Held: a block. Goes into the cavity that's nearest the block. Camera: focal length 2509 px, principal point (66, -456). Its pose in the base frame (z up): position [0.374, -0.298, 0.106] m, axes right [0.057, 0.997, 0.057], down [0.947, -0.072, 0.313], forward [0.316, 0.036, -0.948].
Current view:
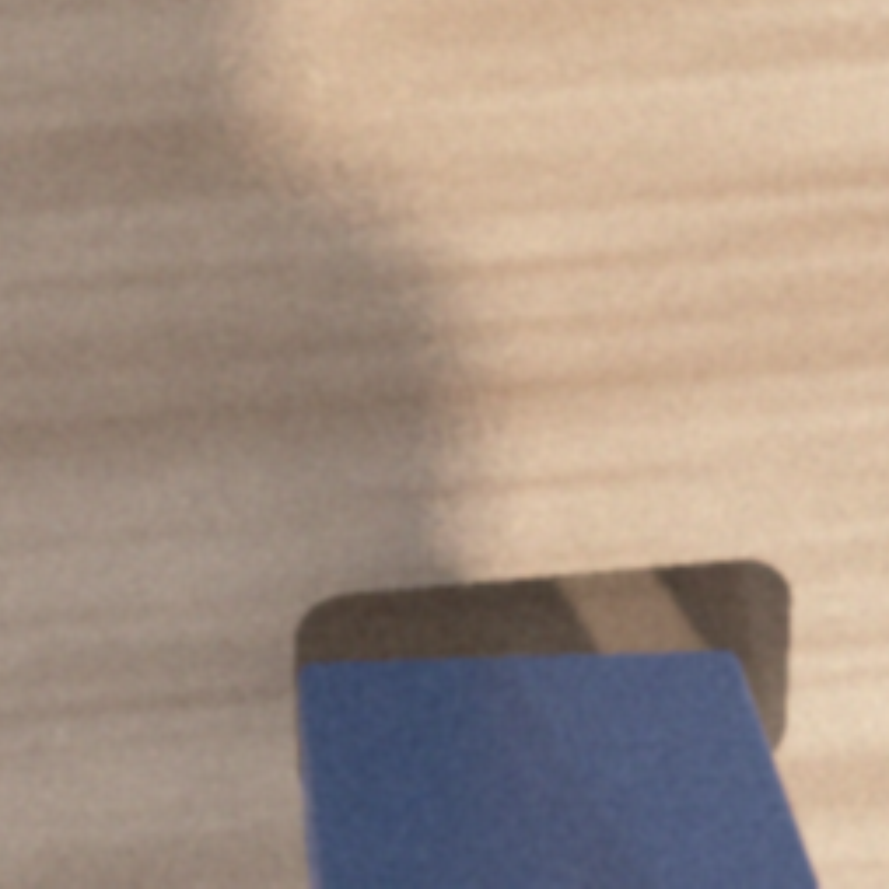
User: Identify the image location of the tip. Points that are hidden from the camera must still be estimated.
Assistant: (516, 730)

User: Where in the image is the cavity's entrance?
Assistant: (543, 685)

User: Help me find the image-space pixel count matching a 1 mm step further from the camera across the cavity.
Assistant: 19.9

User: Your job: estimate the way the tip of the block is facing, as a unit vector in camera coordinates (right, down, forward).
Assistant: [0.02, -0.23, 0.97]

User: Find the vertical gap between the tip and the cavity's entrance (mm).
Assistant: 3.0 mm

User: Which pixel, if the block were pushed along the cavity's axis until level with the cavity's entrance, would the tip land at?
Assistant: (499, 673)

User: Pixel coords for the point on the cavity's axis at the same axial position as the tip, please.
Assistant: (561, 742)

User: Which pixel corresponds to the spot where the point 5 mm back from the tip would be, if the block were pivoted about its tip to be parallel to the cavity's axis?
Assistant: (546, 833)

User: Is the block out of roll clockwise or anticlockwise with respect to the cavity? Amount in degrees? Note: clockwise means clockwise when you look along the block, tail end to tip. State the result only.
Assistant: 0°

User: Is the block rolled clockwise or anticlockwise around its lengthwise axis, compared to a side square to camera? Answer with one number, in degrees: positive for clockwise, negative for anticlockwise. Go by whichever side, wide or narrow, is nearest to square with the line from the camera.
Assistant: 10

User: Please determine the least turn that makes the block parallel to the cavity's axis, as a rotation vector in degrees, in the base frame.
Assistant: [-4, 5, 0]

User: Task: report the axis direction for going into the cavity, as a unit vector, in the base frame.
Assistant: [0.00, 0.00, -1.00]

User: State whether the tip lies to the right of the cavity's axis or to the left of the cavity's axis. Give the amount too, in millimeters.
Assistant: left, 1.5 mm

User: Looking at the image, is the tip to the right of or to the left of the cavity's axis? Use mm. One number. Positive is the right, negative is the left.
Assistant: -1.5

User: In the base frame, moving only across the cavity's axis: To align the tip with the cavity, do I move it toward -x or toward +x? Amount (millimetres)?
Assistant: +x, 0.8 mm

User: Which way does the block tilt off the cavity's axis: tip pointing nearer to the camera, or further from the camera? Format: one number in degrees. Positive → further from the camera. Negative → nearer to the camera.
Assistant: 6

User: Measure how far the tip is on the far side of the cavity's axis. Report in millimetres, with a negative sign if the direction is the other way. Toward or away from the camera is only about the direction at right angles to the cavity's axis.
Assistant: -1.2

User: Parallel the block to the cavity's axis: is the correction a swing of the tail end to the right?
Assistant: yes
